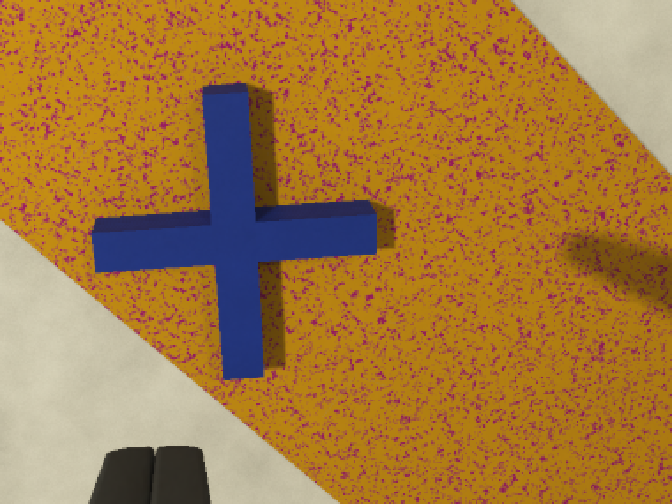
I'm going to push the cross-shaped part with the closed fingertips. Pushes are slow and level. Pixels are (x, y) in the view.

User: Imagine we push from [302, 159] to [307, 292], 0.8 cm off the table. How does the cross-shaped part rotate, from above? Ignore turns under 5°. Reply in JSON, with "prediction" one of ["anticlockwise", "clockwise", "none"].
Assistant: {"prediction": "clockwise"}

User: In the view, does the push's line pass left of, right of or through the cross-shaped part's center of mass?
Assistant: Right of it

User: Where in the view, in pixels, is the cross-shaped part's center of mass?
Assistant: [234, 235]

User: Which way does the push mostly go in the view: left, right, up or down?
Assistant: down
